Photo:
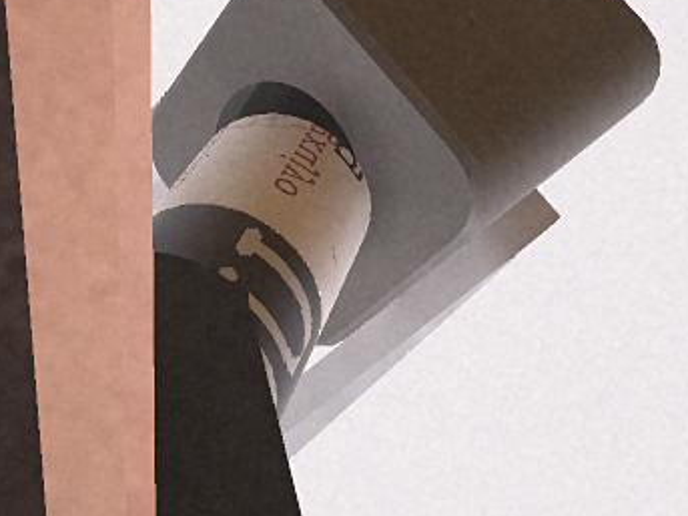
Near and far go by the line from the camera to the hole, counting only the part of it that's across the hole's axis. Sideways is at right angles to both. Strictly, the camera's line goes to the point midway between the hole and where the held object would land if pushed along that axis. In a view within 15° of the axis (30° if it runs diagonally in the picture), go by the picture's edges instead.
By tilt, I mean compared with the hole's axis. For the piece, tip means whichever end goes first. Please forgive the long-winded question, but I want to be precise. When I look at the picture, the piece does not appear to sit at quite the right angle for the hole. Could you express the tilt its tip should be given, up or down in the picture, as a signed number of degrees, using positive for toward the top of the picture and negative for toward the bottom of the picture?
-13.7°
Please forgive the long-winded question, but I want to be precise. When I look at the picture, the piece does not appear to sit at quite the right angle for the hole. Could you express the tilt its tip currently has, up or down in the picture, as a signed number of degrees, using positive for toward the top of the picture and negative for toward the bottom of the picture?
+13.7°
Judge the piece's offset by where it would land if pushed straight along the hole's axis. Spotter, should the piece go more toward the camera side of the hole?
No
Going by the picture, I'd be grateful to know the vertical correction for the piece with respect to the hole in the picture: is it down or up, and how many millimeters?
Up, 2.7 mm
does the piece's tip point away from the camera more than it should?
yes
